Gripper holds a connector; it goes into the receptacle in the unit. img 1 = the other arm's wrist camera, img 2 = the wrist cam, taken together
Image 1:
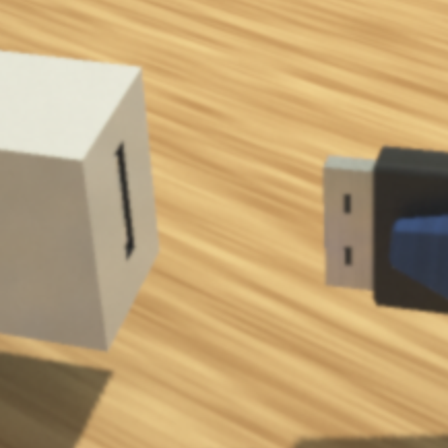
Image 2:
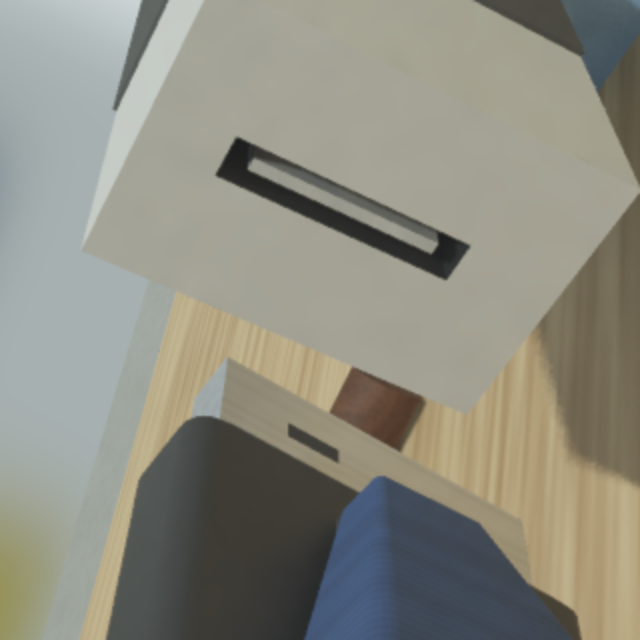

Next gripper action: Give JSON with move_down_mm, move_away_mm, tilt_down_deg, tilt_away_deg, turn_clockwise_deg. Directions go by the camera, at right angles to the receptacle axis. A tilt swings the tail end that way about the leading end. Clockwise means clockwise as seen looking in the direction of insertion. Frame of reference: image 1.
{"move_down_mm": 1.8, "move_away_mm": -0.7, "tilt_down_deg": 2, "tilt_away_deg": 1, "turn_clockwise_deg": -6}

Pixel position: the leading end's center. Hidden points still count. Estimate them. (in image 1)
(326, 221)

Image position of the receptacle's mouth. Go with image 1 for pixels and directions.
(124, 202)

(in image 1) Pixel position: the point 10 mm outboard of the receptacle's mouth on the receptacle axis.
(174, 209)

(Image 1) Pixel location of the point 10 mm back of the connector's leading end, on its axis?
(379, 227)

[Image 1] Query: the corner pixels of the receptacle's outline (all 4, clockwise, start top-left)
(122, 139), (134, 247), (126, 262), (114, 154)

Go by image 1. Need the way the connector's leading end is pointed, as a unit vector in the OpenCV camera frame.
[-0.96, -0.09, 0.26]

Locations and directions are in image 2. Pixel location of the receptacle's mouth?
(345, 211)

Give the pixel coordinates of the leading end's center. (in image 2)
(362, 459)

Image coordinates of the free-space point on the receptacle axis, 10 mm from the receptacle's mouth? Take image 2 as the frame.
(348, 265)

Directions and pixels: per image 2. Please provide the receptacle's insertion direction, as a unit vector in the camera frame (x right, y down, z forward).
[0.02, -0.59, 0.81]

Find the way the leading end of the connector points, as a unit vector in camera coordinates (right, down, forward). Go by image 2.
[0.05, -0.58, 0.82]

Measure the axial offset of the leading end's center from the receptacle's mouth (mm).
39.6

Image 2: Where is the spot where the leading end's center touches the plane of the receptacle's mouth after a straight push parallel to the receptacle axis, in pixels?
(345, 194)

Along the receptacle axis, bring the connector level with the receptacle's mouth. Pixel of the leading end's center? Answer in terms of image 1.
(127, 193)

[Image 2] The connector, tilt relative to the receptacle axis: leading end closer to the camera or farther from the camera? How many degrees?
1° farther

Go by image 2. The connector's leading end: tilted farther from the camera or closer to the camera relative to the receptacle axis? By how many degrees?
1° farther
